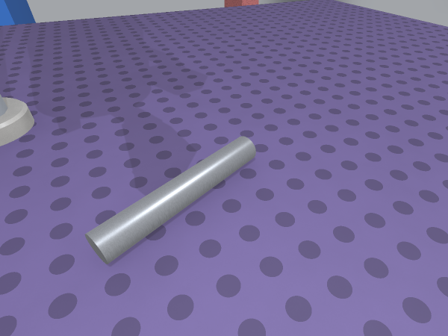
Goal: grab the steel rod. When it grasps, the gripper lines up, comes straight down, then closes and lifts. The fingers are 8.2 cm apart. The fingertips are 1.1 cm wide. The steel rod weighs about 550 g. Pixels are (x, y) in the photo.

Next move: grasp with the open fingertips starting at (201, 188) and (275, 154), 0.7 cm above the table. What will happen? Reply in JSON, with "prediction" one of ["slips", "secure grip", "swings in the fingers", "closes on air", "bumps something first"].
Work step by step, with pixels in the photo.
Way in: a finger hits the steel rod at (195, 170).
Answer: {"prediction": "bumps something first"}
